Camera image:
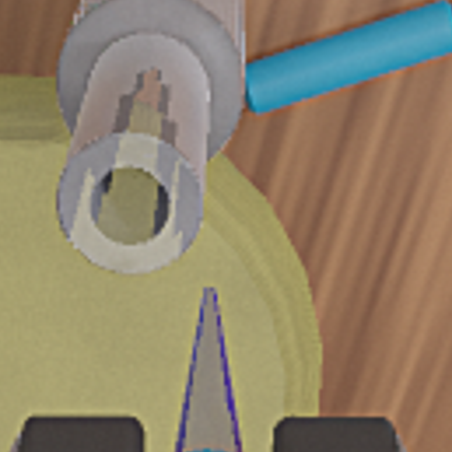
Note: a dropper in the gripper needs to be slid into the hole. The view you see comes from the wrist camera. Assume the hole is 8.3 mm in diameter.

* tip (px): (209, 292)
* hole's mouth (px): (129, 206)
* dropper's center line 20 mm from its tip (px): (209, 377)
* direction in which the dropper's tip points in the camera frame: [0.01, -0.51, 0.86]
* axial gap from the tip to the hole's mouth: 13 mm
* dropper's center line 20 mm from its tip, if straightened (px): (206, 379)
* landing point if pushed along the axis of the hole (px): (211, 244)

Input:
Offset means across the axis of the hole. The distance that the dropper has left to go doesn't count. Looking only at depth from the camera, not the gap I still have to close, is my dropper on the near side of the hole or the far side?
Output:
It's on the far side.

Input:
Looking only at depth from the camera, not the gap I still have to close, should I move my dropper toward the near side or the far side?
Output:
Toward the near side.
